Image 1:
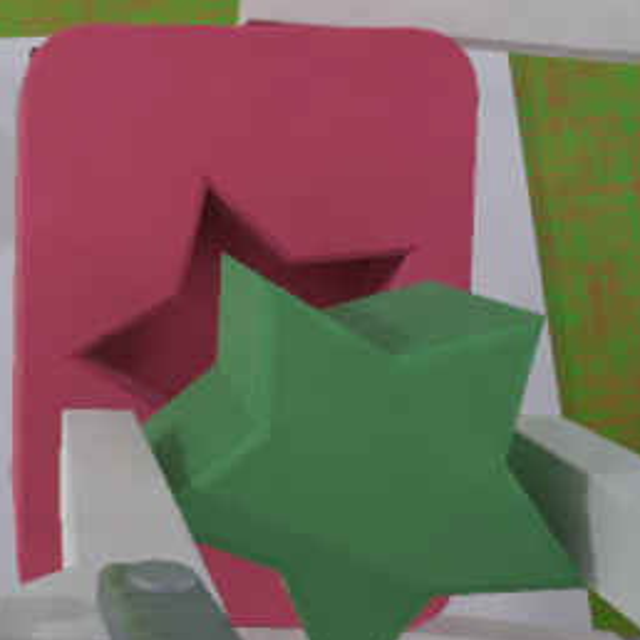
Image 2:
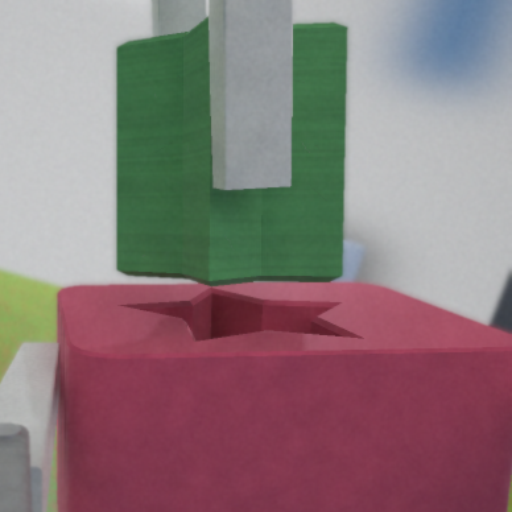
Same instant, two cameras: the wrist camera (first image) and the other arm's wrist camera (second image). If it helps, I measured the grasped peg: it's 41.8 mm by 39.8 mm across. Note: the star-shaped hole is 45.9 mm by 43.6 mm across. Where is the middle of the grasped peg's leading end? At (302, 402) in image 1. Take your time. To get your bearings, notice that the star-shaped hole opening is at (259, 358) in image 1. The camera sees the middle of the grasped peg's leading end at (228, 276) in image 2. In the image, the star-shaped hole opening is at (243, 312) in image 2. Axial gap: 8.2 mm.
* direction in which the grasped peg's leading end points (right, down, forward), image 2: [0.00, 1.00, 0.07]
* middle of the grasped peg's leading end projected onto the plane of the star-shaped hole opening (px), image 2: (227, 317)
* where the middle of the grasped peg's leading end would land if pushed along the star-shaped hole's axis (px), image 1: (287, 392)
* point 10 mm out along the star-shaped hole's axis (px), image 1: (276, 369)
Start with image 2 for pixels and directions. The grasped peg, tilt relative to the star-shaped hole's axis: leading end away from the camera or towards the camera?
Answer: towards
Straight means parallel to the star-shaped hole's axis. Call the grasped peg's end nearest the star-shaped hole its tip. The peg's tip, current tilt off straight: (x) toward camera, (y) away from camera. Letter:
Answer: x
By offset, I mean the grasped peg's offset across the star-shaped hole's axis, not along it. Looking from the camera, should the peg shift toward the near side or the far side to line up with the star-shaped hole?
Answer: Far side
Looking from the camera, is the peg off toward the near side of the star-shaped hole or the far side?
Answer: Near side
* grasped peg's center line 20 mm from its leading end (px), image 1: (329, 433)
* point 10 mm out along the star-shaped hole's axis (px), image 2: (245, 263)
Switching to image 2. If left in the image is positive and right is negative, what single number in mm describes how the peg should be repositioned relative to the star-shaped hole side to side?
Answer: -3.1 mm
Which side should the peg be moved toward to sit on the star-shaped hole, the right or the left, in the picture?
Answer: right
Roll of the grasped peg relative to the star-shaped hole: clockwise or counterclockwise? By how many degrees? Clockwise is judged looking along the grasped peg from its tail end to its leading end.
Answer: 11° counterclockwise
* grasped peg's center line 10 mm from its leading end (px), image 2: (229, 225)
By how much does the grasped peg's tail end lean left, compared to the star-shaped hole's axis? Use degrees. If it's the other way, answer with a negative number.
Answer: 2
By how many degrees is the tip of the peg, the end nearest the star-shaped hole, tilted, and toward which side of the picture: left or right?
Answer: 2° to the right
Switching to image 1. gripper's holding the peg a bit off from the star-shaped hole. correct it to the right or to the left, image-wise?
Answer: to the left
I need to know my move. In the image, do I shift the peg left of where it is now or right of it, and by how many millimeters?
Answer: Left of it, 3.8 mm
